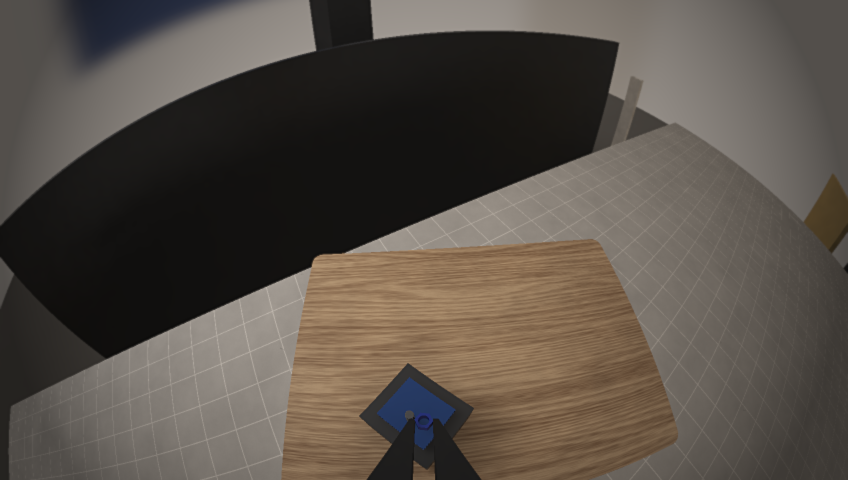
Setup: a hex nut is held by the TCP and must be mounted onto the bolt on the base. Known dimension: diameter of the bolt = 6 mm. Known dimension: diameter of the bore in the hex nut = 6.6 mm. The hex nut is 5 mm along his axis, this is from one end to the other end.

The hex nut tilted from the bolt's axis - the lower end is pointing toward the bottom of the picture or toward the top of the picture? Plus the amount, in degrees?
Unclear from this view: probably between 12.0° up and 19.0° down. A closer look or another angle would help.

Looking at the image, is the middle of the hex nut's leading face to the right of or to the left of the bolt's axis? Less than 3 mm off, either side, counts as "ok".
right

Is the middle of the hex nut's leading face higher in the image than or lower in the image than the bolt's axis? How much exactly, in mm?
7.2 mm lower

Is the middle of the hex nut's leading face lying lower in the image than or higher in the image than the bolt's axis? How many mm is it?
7.2 mm lower

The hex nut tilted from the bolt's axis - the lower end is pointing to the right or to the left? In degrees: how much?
Unclear from this view: somewhere between 6.0° left and 24.0° right. I'd look again from closer, or from another side.
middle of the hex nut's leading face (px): (424, 423)
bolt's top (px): (409, 414)
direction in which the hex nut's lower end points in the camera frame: [0.06, 0.82, 0.57]
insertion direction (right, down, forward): [0.02, 0.70, 0.72]

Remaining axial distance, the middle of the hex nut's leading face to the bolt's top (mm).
Unclear when looking along the axis: roughly 0 to 14 mm. A look from the side would settle it.
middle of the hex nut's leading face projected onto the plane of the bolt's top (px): (424, 425)
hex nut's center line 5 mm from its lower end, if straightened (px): (424, 421)
